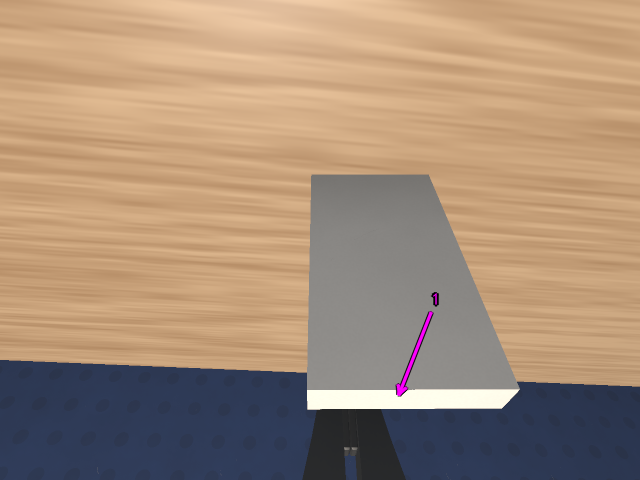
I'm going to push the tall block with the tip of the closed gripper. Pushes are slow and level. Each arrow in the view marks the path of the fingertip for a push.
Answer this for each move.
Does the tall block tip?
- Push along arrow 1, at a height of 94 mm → Yes
